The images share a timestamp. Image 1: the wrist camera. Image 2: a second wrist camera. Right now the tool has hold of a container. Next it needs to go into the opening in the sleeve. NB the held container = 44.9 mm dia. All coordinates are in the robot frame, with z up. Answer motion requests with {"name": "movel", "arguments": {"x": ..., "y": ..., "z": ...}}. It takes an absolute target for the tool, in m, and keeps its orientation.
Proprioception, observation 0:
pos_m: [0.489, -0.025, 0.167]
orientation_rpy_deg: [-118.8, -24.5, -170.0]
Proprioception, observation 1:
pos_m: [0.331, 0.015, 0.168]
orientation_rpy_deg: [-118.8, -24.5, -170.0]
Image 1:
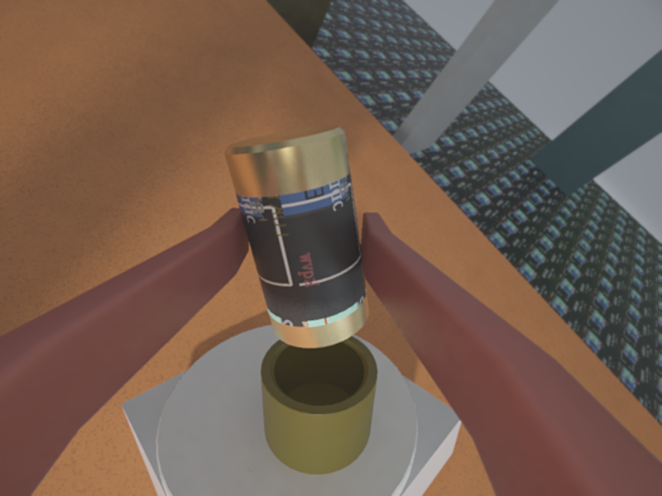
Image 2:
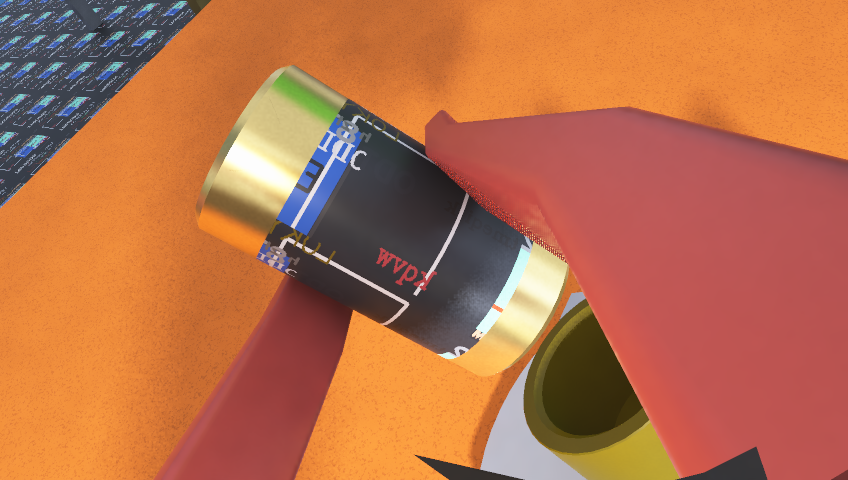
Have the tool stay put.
{"name": "movel", "arguments": {"x": 0.331, "y": 0.015, "z": 0.168}}
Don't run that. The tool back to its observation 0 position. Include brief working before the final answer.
Now at [0.331, 0.015, 0.168]
Move by [0.158, -0.040, -0.001]
x: 0.331 + 0.158 = 0.489
y: 0.015 - 0.040 = -0.025
z: 0.168 - 0.001 = 0.167
Answer: {"name": "movel", "arguments": {"x": 0.489, "y": -0.025, "z": 0.167}}
